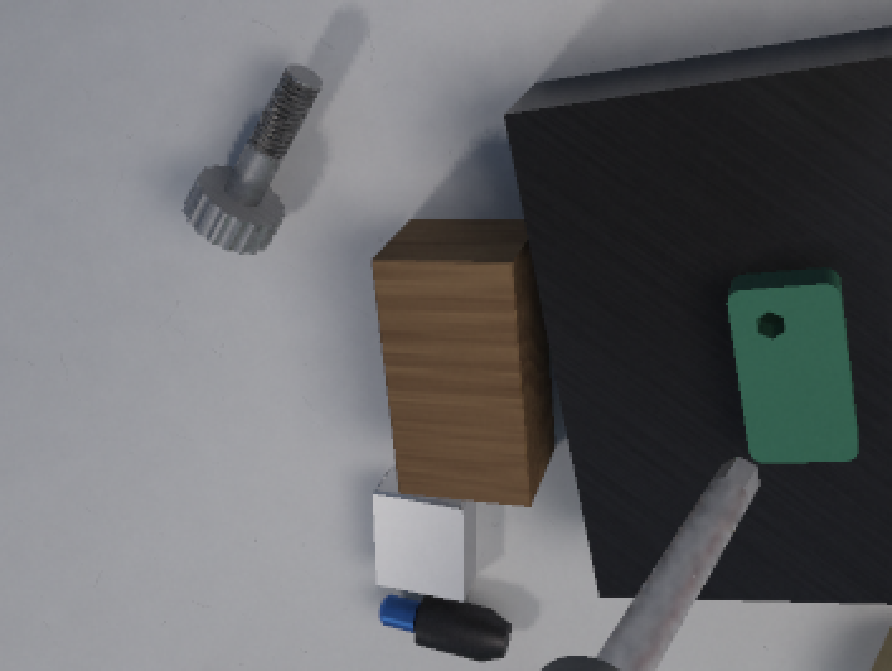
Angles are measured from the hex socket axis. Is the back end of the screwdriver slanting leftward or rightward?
It slants leftward.
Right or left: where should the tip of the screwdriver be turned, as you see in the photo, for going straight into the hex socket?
left
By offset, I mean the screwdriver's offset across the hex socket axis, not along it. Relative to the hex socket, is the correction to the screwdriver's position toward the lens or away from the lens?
Away from the lens
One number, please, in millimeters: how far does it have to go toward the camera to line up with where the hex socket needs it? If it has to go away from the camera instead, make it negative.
-11.5 mm
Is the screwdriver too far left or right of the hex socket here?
left
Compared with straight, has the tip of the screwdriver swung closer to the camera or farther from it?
farther
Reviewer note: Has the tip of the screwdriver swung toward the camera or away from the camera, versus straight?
The tip has swung 6.2° away from the camera.
